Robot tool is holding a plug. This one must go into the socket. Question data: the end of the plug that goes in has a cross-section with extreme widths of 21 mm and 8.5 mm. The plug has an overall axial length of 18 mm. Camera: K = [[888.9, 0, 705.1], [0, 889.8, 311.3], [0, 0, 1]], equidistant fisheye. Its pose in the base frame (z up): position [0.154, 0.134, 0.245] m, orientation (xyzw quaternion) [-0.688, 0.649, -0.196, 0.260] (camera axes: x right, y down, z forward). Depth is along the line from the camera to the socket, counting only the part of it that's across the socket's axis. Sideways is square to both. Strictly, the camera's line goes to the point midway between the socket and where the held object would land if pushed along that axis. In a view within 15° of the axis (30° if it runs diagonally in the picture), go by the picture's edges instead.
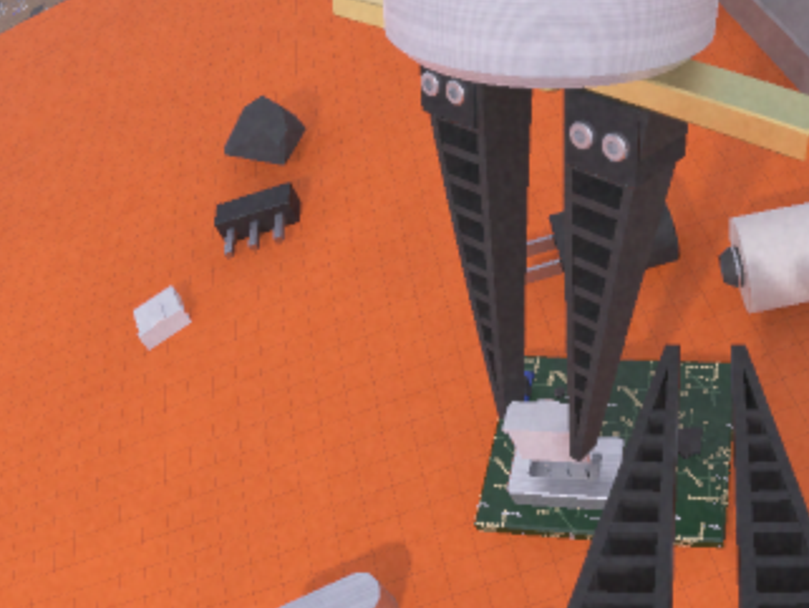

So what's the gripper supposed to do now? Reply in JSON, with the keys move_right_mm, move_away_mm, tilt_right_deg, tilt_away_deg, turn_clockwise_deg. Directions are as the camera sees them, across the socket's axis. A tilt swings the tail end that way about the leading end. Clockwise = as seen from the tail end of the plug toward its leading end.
{"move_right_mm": 0.1, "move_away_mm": 0.2, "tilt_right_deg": 0, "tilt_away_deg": 0, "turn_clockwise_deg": 0}
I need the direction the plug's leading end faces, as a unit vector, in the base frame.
[0.00, 0.00, -1.00]
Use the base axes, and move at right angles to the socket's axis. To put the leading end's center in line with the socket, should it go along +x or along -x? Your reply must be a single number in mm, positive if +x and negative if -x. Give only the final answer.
0
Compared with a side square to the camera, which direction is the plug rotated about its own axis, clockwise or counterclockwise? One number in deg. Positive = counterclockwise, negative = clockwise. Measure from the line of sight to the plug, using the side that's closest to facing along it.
-30
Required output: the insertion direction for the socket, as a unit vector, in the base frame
[0.00, 0.00, -1.00]
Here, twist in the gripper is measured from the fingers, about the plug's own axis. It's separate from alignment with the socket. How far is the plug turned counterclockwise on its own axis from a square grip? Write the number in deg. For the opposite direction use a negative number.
26
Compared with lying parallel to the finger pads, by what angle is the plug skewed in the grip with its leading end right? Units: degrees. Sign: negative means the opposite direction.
0
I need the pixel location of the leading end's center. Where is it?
(558, 448)
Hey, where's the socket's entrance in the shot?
(565, 464)
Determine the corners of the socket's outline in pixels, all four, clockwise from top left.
(533, 449), (602, 453), (598, 480), (527, 476)
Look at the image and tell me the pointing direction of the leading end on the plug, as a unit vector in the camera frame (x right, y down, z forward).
[0.07, 0.61, 0.79]
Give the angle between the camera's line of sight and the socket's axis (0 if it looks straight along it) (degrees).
31 degrees
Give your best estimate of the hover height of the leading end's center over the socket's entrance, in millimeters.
10 mm
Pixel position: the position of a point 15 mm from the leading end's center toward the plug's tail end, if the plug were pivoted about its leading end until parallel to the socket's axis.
(546, 422)
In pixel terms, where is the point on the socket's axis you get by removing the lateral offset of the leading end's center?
(558, 448)
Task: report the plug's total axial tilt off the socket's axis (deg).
0 degrees
